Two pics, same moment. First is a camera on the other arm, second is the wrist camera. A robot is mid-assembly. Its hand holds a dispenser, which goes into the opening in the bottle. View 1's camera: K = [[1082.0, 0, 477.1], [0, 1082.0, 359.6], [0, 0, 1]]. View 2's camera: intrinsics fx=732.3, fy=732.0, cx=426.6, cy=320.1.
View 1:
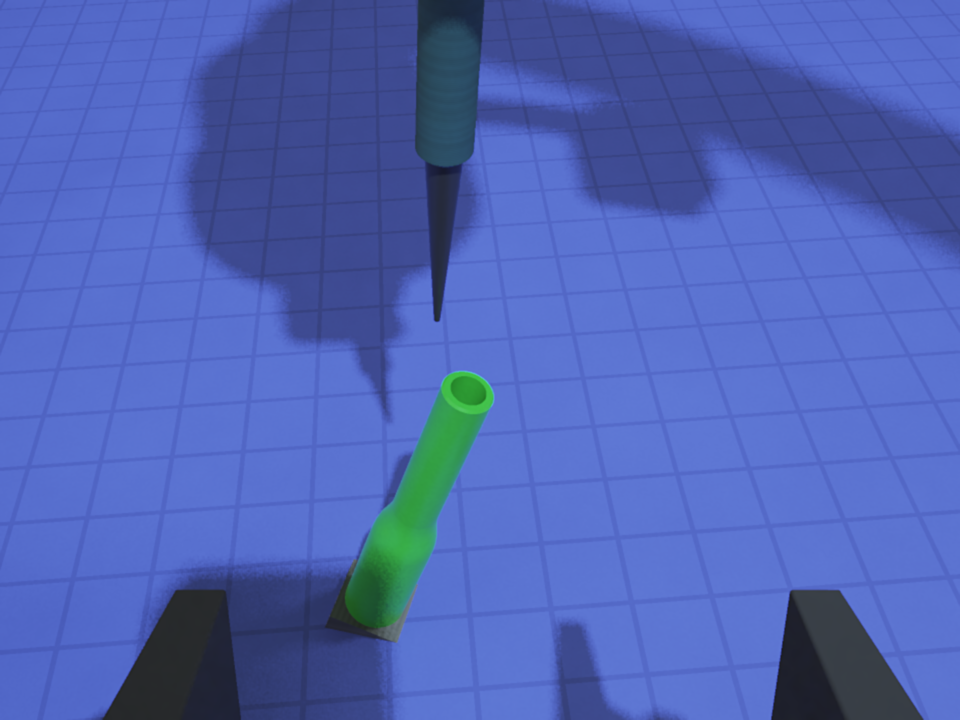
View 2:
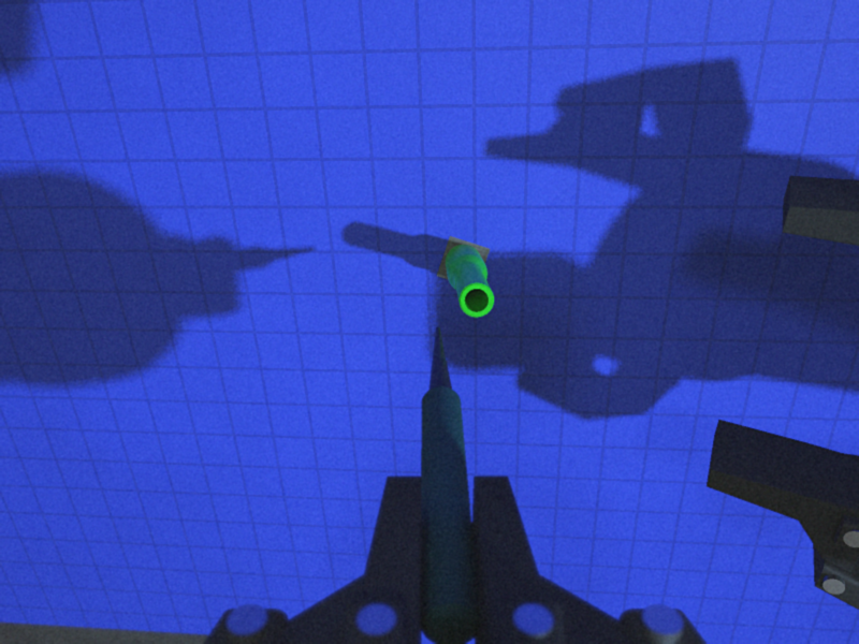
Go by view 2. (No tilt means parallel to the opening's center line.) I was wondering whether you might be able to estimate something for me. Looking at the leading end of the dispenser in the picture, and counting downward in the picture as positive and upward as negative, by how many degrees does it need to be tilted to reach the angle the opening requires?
+13°

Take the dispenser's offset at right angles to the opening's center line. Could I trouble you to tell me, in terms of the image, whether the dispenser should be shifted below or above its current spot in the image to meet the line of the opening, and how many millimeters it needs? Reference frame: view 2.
Above, 6.5 mm

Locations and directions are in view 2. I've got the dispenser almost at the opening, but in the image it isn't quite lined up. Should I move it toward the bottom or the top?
top

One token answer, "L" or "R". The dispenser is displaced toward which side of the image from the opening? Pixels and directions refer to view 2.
L

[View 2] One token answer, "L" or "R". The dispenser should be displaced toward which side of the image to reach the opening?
R
